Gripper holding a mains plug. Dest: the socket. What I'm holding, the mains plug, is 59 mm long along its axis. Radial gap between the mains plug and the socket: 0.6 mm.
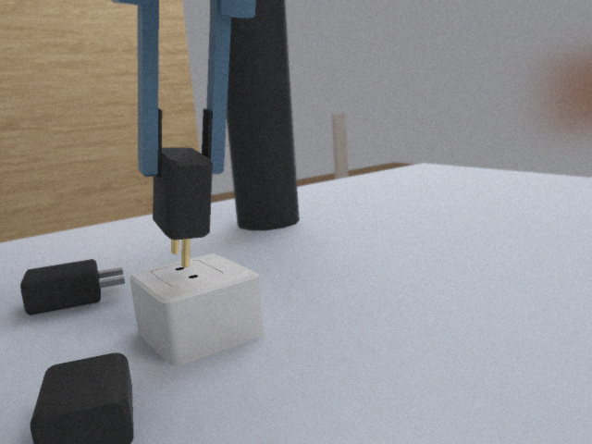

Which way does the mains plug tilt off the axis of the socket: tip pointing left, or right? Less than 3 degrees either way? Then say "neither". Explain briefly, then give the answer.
Tip at (180, 259)
50 mm back along its center line: (182, 170)
If it were straight, that would be at (168, 168)
The difference has a component of 13.5 px right
At about 1.96 px/mm, that's 13.5 / 1.96 = 6.9 mm
Its back end leans asin(6.9 / 50) = 8° that way, so its tip points left
Answer: Left
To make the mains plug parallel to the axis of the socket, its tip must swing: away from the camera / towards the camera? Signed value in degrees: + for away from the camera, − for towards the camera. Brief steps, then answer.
If it were straight, the mains plug would be seen about 74° from end-on
It's seen about 67° from end-on
Its back end leans 74 - 67 = 7° towards the camera, so its tip points away from the camera
Answer: -7
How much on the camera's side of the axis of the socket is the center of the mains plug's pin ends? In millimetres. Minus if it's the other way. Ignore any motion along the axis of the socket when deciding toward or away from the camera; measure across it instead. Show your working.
Tip at (180, 259), socket at (186, 272)
Gap along the axis ≈ 9.7 mm
Pushed straight in, it lands at (182, 276)
Its miss has a component of 2.9 px towards the camera
Scale that way ≈ 0.55 px/mm
Offset = 2.9 / 0.55 = 5.3 mm
Answer: +5.3
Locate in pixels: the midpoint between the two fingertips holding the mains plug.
(181, 174)
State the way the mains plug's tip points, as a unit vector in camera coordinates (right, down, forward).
[-0.09, 0.94, 0.32]
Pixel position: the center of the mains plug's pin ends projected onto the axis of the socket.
(184, 256)
